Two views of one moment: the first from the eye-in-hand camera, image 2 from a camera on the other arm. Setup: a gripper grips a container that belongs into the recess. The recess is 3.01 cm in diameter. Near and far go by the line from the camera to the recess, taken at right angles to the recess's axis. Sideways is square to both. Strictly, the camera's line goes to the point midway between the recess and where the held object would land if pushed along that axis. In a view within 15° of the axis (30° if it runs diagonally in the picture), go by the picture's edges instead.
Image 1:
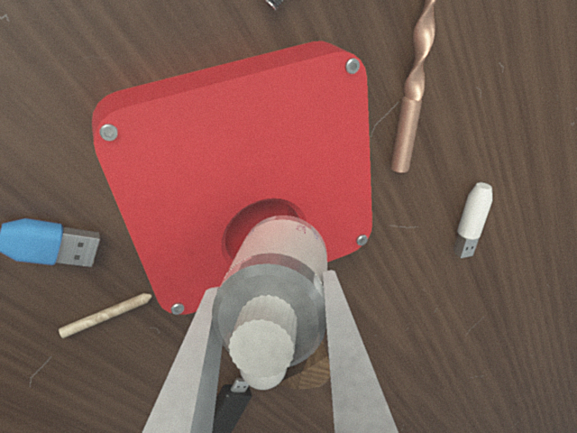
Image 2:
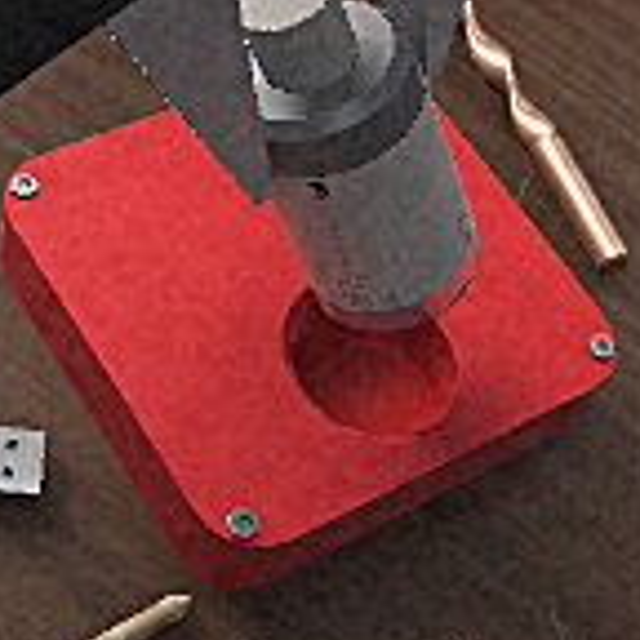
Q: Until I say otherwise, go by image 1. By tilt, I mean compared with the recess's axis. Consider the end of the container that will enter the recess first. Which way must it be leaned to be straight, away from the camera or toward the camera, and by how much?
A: Toward the camera, 27°
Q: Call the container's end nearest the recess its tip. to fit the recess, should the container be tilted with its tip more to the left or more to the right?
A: left
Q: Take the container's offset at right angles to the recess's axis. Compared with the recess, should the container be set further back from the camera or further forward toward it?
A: Further back
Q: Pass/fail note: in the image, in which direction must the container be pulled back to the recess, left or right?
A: Left
